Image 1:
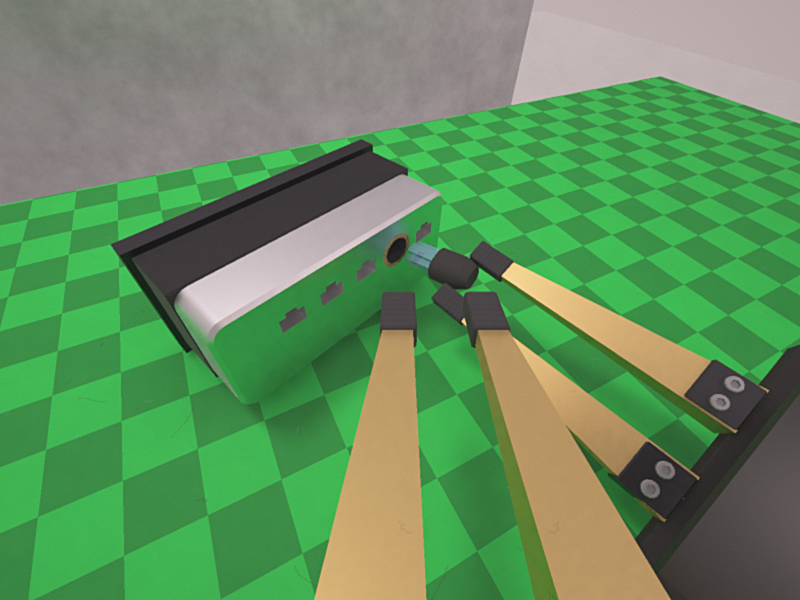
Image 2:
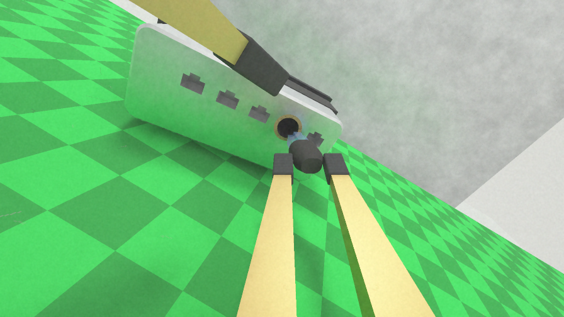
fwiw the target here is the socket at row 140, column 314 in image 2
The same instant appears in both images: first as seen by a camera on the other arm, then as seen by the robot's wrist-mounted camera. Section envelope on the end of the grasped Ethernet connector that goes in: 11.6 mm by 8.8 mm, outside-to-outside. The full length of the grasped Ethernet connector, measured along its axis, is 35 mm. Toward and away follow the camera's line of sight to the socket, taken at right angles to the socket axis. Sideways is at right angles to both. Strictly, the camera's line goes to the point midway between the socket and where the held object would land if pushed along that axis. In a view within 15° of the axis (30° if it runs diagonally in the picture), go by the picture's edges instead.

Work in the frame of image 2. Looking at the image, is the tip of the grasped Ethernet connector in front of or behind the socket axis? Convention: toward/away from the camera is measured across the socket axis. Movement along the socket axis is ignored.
In front

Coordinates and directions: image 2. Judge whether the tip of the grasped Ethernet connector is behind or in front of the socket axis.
In front

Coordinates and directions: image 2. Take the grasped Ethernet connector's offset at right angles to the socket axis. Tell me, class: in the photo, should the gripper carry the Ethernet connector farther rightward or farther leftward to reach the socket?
It should carry it farther rightward.

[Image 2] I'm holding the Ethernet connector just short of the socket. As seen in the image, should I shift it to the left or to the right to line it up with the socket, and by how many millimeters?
To the right, 11.4 mm

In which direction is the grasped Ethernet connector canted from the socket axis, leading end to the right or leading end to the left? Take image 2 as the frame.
Left

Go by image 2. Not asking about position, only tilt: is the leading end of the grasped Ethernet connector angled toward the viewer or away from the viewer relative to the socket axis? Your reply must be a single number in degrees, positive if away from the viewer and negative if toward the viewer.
0

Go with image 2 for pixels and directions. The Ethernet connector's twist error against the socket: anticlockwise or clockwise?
The twist error is anticlockwise.

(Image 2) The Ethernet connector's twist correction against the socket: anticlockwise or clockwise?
The twist correction is clockwise.

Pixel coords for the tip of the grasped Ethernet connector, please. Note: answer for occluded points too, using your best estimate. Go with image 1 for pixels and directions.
(412, 252)

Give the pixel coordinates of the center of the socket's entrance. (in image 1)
(423, 232)

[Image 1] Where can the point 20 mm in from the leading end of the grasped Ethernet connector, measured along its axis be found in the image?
(445, 266)

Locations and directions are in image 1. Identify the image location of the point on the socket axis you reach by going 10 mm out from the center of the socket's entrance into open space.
(438, 240)

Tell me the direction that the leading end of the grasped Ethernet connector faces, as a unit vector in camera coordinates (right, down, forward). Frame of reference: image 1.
[-0.78, -0.40, 0.48]

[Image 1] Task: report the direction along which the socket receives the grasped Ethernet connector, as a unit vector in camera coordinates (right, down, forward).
[-0.73, -0.51, 0.45]

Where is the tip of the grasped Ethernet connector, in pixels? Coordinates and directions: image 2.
(295, 139)

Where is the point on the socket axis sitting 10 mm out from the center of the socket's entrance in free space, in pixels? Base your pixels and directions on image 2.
(317, 147)

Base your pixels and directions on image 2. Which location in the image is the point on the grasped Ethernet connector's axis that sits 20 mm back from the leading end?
(304, 153)

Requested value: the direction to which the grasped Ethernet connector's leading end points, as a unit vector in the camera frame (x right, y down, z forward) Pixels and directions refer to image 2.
[-0.20, -0.47, 0.86]

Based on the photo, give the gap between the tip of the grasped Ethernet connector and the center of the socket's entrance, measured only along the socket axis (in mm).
4.2 mm

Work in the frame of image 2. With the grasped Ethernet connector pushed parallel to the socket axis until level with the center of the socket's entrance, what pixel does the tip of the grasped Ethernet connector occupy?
(295, 136)

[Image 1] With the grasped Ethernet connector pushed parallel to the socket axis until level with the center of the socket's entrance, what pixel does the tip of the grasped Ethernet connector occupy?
(406, 249)

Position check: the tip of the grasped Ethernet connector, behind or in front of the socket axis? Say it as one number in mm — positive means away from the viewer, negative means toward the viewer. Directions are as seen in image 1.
-6.9

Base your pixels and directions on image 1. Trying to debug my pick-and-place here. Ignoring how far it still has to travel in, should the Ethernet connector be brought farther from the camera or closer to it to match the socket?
Farther
